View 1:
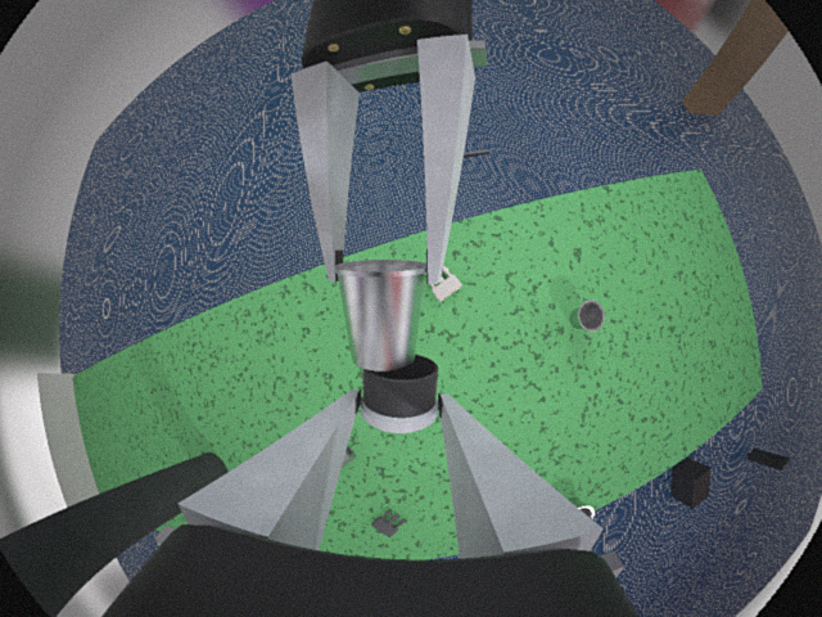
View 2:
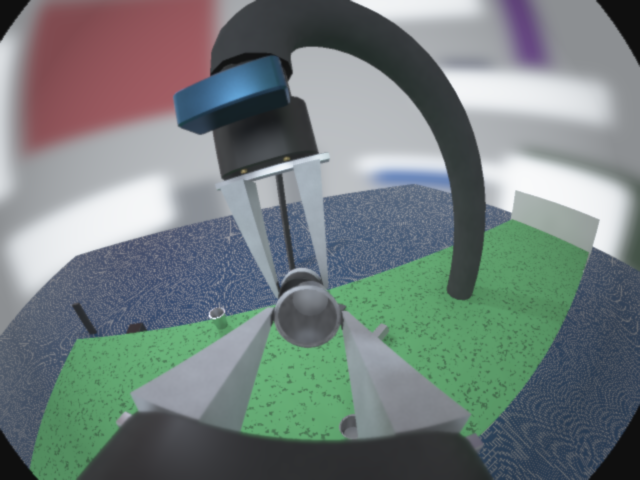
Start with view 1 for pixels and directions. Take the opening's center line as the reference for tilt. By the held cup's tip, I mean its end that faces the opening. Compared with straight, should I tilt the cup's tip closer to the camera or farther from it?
Closer to the camera.

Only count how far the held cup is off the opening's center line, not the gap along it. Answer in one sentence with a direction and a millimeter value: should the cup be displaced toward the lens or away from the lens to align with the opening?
It should be displaced 2.0 mm toward the lens.

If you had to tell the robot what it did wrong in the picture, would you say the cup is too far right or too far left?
I'd say it's too far left.

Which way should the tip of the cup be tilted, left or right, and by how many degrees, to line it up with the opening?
Left, 2 degrees

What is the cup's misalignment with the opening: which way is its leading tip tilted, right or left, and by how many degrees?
Right, 2 degrees

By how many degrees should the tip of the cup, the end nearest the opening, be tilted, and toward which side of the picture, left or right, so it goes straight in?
2° to the left
